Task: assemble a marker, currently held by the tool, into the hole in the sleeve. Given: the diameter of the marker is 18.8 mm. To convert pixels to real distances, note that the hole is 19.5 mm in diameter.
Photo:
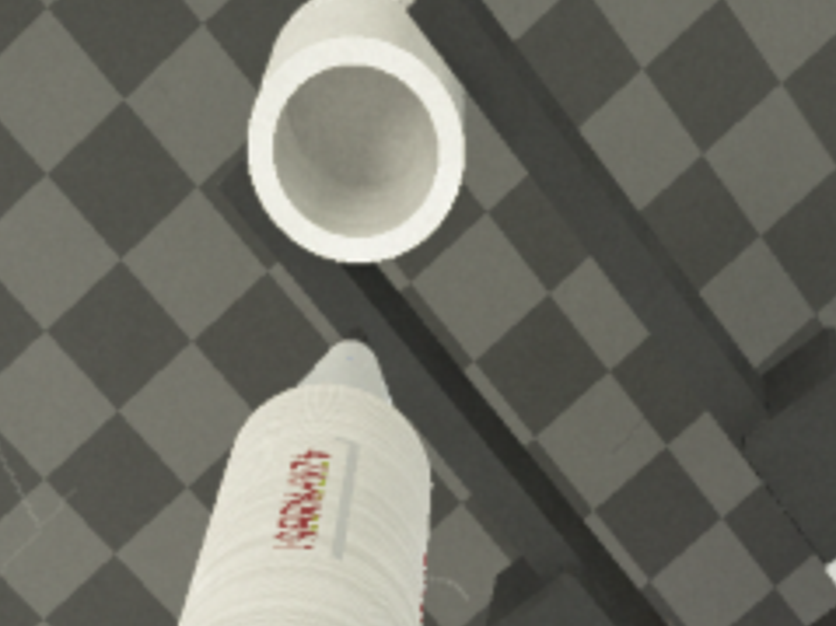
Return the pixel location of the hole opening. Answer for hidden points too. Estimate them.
[355, 153]

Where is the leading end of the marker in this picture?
[356, 334]

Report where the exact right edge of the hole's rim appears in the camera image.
[437, 168]

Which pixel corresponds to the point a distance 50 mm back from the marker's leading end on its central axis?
[325, 505]

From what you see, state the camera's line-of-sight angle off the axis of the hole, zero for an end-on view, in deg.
16 deg

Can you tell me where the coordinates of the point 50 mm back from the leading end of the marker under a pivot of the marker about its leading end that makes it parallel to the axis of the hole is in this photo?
[330, 534]

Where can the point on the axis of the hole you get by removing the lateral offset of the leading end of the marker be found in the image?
[345, 213]

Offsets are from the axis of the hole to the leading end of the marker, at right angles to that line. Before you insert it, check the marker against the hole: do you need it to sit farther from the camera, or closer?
Closer

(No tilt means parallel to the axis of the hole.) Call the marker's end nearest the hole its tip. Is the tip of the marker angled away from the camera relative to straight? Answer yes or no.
yes

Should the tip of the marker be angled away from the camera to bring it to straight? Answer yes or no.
no
